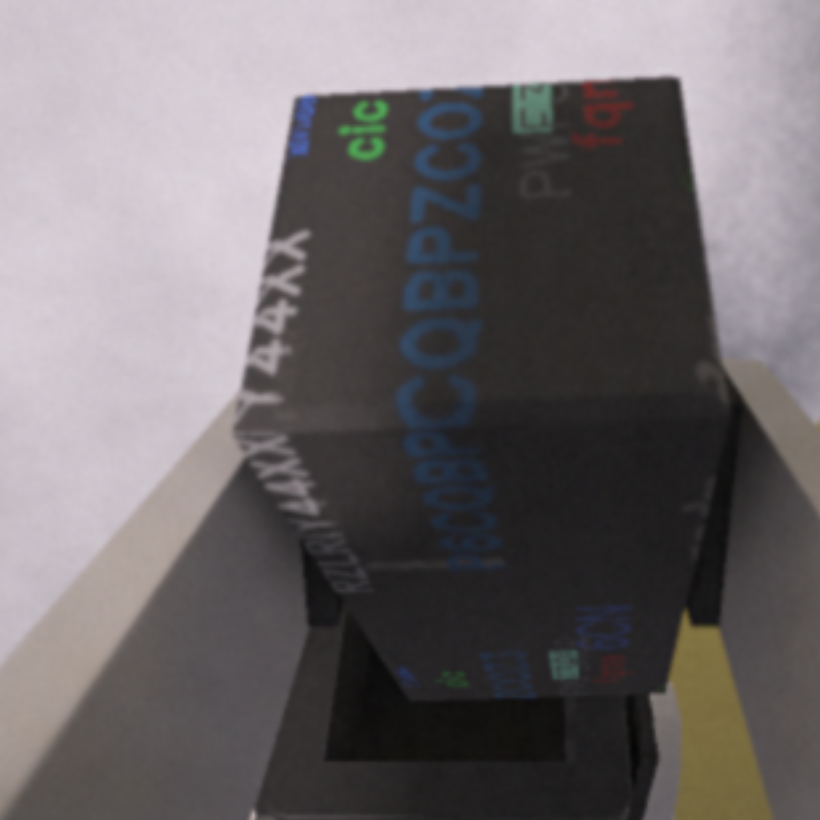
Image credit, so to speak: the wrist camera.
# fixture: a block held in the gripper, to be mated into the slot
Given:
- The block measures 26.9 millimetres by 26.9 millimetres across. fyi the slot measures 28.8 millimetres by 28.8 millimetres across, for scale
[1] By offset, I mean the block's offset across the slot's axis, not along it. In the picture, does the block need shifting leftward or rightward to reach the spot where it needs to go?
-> It needs shifting leftward.
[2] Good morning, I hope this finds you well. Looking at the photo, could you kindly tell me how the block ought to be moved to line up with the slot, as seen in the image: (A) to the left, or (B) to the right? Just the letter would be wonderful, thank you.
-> A
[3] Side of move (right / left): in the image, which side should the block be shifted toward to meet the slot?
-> Left
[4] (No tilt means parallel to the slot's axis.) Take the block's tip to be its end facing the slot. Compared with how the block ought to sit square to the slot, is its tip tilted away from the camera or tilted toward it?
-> Away from the camera
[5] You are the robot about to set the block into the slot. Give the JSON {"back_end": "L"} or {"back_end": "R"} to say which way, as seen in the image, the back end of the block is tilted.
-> {"back_end": "L"}
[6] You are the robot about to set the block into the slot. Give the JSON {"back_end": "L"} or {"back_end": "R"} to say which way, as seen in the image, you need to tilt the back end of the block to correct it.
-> {"back_end": "R"}
